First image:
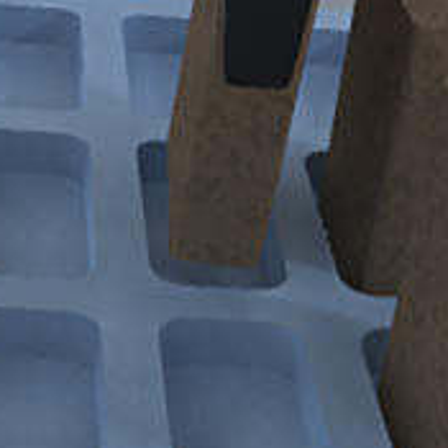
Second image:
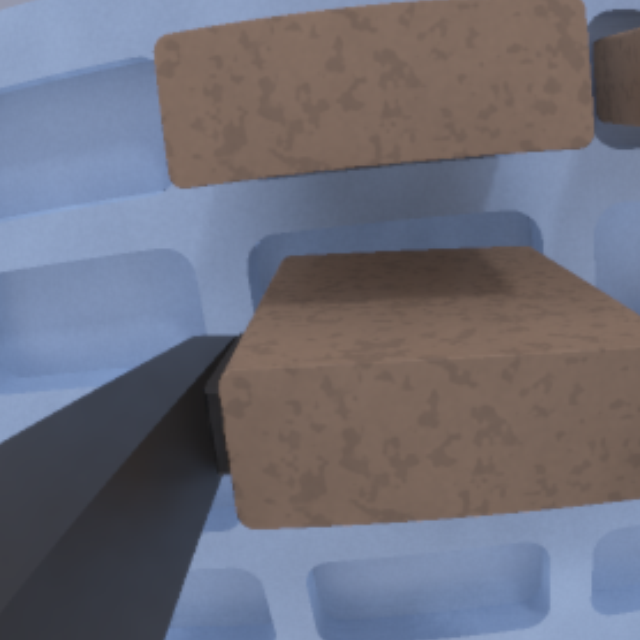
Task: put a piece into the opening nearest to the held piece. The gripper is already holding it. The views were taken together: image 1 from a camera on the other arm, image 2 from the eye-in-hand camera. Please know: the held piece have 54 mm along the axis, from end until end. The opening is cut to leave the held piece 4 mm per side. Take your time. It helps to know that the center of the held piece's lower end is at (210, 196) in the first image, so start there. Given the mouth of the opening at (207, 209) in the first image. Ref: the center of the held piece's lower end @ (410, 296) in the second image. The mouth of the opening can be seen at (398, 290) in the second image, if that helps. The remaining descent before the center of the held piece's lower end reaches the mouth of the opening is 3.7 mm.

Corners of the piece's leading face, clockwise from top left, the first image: (167, 129), (247, 140), (258, 271), (168, 259)
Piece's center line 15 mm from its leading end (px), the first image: (226, 120)
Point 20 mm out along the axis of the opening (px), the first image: (222, 105)
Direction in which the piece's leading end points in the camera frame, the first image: [-0.15, 0.87, 0.46]
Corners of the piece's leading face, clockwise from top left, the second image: (280, 256), (535, 245), (534, 335), (286, 348)
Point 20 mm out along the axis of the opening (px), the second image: (401, 329)
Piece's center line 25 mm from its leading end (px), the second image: (428, 341)
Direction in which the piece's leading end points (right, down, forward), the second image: [-0.11, -0.27, 0.96]
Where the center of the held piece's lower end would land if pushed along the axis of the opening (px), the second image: (410, 290)
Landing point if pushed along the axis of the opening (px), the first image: (207, 214)

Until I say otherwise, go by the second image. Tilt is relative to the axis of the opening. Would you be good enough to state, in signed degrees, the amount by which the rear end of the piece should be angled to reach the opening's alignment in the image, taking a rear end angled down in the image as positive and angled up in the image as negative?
+2.5°

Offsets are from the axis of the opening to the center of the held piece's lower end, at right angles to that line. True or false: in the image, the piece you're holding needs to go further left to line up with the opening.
True

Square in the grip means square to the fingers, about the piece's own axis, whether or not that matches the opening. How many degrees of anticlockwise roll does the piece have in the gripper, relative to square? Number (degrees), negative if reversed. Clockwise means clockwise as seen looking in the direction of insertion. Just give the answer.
0.2

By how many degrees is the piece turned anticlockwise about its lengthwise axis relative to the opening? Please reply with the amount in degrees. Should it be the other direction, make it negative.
-3.8

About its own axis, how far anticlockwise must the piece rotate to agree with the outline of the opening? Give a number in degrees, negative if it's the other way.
3.8

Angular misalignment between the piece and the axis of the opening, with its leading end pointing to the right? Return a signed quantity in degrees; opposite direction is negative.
-3.0

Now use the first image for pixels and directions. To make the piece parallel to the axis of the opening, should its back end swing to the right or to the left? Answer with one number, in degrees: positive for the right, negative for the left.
-2.8
